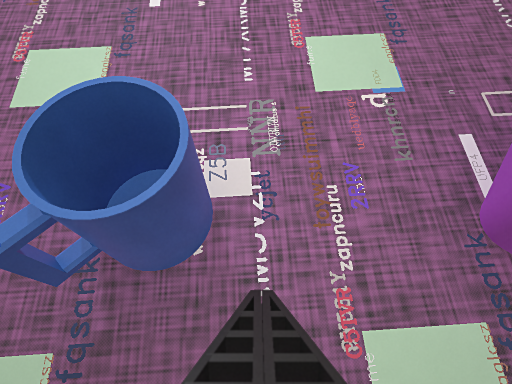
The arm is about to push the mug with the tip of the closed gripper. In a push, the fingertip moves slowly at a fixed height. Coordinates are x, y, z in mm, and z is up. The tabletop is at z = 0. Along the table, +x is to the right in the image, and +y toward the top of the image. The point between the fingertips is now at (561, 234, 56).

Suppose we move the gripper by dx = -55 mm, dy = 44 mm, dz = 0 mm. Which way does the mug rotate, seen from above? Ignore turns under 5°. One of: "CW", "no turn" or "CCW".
no turn

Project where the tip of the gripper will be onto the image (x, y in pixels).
(144, 203)

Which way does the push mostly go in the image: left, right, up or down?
left

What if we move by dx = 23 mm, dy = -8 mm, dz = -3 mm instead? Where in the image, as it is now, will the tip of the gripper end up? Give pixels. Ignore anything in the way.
(317, 323)

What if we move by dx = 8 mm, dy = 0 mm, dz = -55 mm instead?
(274, 315)

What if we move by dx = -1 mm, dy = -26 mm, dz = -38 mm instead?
(259, 370)
